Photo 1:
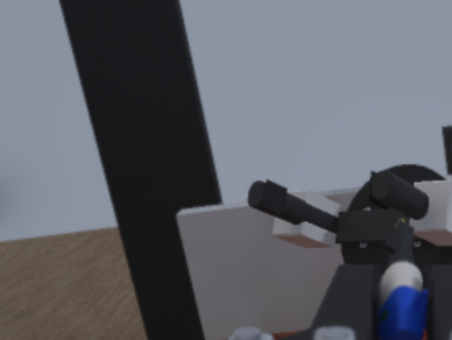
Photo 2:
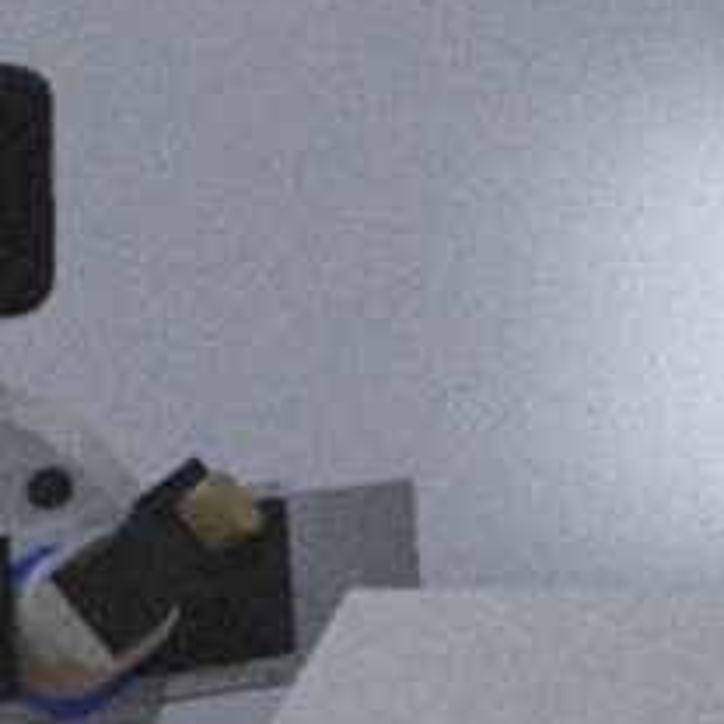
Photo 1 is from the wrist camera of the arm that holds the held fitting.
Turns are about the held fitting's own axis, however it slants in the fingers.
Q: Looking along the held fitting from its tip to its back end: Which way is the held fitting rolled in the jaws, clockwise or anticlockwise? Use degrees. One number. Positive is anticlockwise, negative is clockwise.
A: +32

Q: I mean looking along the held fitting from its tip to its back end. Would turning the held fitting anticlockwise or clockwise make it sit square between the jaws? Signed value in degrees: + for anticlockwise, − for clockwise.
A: -32

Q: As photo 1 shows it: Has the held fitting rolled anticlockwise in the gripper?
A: no
